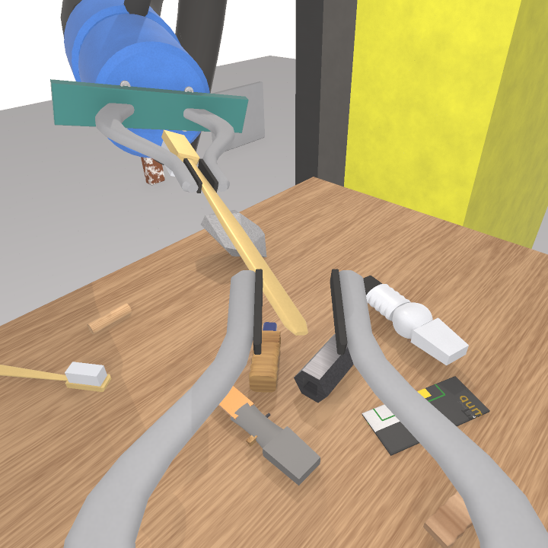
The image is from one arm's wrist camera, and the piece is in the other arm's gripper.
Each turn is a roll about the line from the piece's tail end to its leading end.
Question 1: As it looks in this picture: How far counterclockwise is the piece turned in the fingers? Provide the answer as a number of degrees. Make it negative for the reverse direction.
-13
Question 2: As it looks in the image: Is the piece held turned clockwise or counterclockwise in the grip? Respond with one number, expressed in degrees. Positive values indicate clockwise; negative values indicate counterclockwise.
13
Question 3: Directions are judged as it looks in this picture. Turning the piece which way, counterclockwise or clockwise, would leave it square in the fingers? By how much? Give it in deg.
Counterclockwise, 13°
